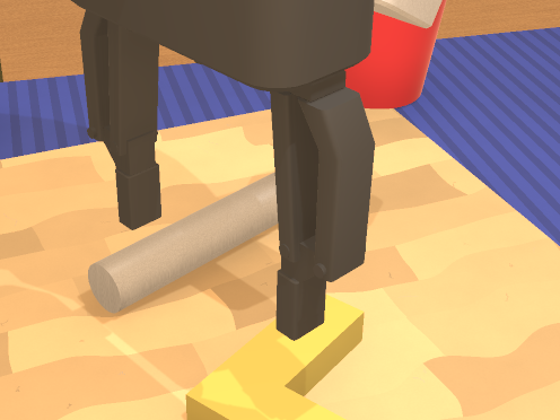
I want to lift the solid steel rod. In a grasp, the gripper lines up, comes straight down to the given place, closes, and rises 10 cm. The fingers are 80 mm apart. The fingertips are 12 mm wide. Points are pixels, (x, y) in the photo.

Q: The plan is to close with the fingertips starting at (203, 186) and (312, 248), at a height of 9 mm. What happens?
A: It's held firmly, and lifts cleanly.
